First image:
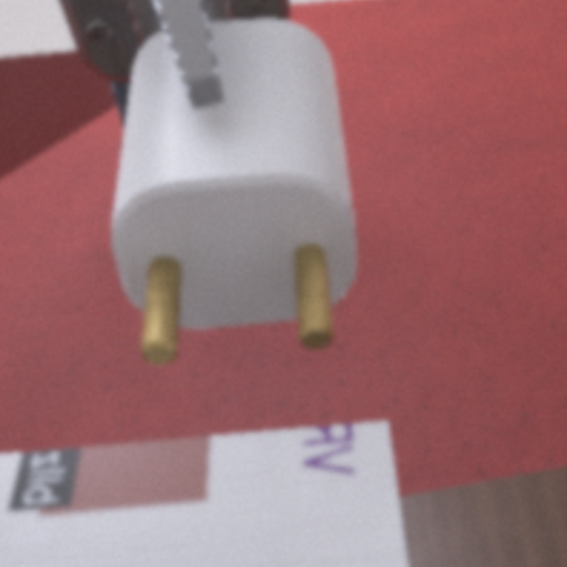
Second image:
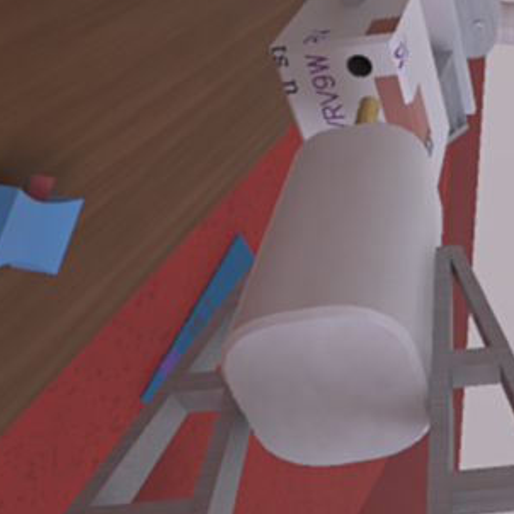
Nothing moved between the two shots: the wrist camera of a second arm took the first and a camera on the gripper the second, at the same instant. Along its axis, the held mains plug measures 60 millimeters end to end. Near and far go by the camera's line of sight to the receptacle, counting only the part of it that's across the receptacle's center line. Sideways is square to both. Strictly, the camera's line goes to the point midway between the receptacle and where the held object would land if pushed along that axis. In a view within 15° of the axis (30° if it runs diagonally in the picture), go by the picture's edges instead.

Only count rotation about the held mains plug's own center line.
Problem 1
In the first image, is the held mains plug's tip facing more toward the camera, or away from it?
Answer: Toward

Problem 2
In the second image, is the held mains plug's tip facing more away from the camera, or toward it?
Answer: Away

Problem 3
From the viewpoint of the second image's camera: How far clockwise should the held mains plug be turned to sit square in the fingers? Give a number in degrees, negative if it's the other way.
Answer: +6
